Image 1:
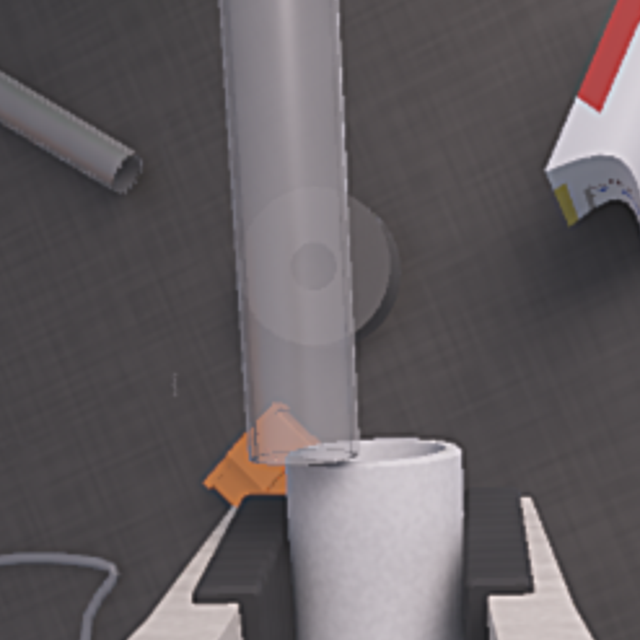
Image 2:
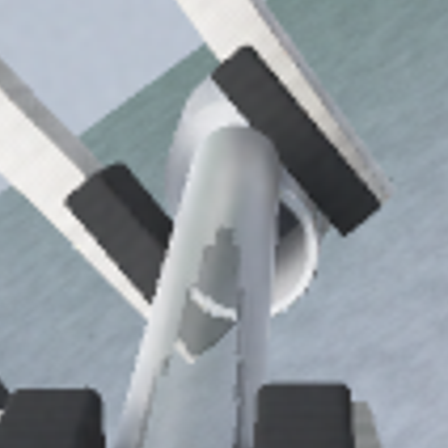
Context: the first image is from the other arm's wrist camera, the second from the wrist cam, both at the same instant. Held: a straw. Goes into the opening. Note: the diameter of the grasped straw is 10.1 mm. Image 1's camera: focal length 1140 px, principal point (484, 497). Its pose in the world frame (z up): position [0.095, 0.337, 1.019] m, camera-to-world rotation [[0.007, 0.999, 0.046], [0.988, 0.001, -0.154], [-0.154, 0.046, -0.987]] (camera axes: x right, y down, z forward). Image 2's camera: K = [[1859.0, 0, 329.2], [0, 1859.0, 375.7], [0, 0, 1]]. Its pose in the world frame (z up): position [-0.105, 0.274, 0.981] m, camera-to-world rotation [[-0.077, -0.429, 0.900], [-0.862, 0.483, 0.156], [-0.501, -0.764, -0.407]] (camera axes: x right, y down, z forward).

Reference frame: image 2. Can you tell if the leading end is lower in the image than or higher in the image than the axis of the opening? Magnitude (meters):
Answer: 0.0098 m higher

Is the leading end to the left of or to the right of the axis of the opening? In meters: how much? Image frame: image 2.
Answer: 0.0009 m left

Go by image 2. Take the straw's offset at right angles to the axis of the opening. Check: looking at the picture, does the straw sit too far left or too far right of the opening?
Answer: Too far left

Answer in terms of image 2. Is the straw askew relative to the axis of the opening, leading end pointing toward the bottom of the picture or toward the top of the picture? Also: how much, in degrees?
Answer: 0°

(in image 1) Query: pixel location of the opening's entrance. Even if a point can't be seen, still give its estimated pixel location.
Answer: (373, 450)

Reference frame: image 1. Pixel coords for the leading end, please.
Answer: (304, 456)

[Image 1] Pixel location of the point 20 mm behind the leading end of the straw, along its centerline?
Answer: (292, 234)

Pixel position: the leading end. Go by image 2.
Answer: (236, 168)

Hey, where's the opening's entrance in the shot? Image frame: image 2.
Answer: (245, 250)

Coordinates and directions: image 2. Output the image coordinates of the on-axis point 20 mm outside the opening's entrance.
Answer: (239, 300)

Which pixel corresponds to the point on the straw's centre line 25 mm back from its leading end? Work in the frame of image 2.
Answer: (227, 222)

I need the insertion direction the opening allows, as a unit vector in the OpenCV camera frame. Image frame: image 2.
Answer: [-0.01, -0.32, 0.95]

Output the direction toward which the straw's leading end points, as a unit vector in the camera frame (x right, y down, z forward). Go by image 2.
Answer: [-0.01, -0.32, 0.95]

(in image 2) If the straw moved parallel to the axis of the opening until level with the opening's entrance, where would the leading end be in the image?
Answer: (236, 167)

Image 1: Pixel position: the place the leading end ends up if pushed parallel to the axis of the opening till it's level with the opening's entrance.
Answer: (304, 463)

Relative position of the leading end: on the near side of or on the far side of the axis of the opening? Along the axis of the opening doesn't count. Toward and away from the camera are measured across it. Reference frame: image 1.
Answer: Near side

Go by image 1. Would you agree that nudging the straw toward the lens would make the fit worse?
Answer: Yes

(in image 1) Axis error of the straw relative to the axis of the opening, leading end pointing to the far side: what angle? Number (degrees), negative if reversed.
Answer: 0
